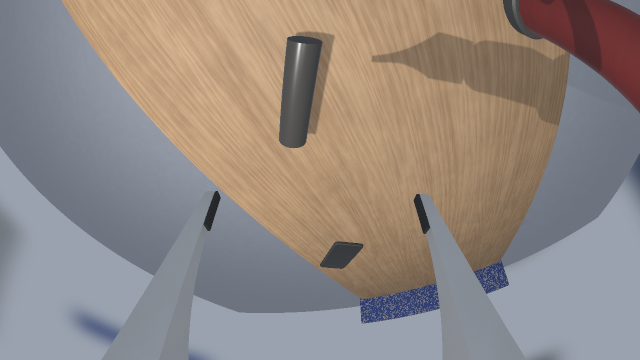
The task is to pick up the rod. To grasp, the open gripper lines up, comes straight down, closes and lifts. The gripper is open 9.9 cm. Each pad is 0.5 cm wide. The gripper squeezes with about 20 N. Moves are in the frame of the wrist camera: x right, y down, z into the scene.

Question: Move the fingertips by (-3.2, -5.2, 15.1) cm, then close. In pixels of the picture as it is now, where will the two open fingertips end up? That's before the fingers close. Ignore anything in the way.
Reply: (249, 142) and (334, 142)

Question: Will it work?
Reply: No
